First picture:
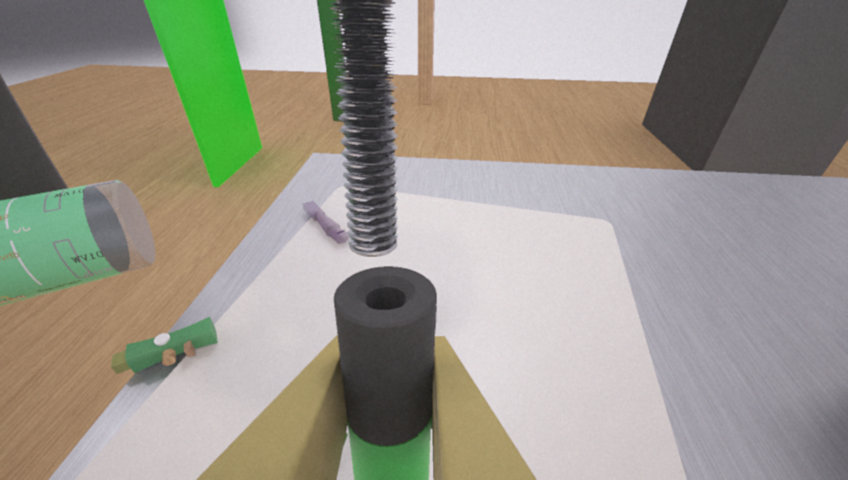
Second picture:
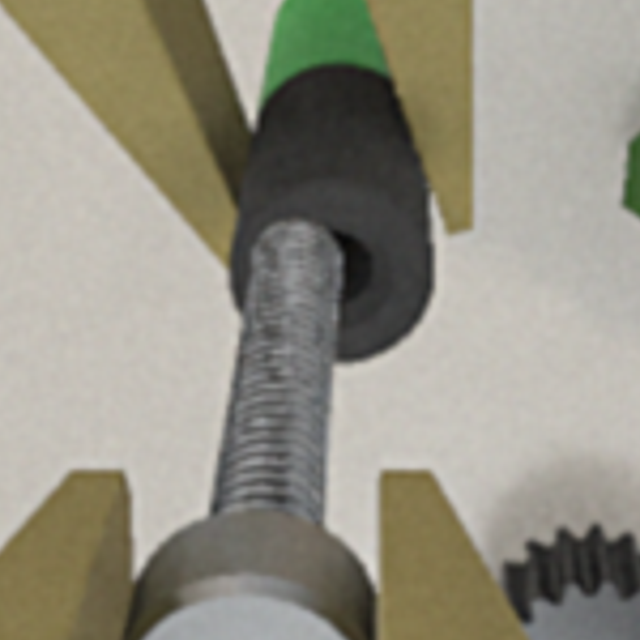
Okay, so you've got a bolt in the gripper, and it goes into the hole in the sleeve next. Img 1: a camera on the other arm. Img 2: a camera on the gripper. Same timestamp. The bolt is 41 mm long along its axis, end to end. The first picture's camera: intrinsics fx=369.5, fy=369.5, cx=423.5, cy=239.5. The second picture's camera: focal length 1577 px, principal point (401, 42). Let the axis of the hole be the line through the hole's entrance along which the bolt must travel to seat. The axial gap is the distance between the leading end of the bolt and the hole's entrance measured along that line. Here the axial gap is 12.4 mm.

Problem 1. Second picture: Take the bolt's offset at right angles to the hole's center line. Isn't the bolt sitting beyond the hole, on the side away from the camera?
No
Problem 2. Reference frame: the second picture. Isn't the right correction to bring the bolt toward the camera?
No
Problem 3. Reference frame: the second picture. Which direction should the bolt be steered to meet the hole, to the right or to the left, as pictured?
It should be steered to the right.
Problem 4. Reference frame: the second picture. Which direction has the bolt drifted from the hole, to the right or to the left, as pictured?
It has drifted to the left.
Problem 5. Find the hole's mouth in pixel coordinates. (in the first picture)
(385, 291)
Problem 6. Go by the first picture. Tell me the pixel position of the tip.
(373, 245)
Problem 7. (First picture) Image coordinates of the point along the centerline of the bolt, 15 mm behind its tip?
(368, 116)
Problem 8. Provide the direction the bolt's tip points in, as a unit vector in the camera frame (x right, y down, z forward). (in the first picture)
[-0.03, 0.89, 0.46]
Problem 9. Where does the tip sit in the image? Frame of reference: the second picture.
(296, 257)
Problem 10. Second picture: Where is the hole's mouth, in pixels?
(331, 276)
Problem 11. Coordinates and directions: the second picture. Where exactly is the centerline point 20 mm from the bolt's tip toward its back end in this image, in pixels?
(277, 424)
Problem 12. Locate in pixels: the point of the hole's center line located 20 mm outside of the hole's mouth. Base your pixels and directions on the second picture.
(323, 423)
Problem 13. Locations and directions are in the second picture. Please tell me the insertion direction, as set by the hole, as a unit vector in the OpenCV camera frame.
[-0.02, -0.33, 0.94]
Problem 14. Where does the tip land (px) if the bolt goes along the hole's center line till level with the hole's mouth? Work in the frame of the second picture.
(304, 181)
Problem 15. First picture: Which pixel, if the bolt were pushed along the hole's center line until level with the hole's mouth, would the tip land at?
(377, 326)
